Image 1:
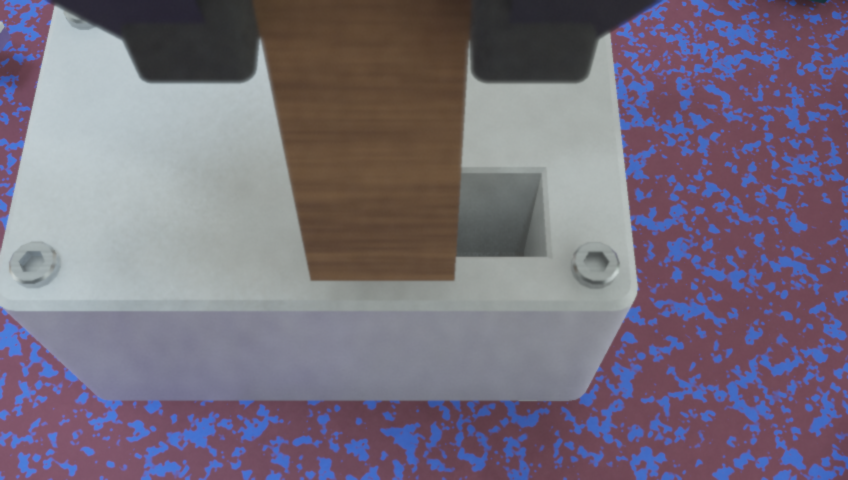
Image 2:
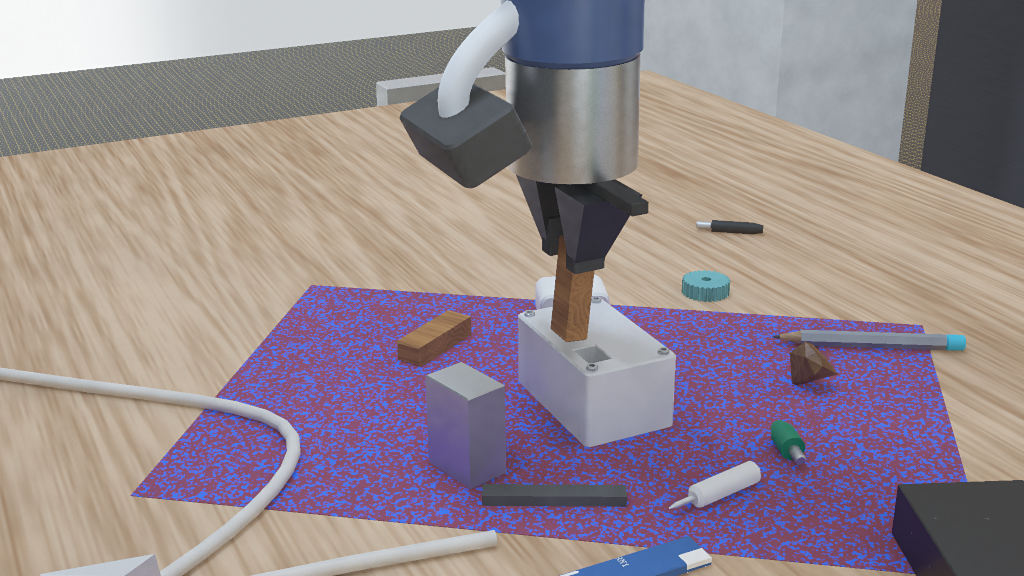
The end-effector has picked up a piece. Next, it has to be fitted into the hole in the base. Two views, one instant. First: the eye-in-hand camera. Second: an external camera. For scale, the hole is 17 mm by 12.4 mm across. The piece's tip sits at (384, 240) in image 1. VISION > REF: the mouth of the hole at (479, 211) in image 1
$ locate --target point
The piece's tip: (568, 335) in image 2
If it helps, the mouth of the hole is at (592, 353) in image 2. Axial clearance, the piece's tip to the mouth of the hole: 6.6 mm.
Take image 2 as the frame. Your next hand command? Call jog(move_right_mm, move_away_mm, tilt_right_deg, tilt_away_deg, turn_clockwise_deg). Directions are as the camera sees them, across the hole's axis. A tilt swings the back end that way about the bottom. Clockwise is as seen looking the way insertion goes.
jog(12.2, -7.2, -5, -3, 0)
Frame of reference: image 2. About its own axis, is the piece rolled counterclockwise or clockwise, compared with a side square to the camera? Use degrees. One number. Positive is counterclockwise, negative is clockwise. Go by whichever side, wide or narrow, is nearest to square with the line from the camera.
30
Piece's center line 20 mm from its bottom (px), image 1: (377, 138)
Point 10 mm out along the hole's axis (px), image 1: (484, 173)
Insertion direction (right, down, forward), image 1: [0.00, 0.44, 0.90]
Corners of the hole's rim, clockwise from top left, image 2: (573, 349), (595, 344), (611, 358), (589, 363)
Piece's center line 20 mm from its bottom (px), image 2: (572, 298)
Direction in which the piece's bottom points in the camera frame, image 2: [-0.08, 0.93, 0.36]
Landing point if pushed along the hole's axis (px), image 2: (568, 347)
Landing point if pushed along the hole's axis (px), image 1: (385, 263)
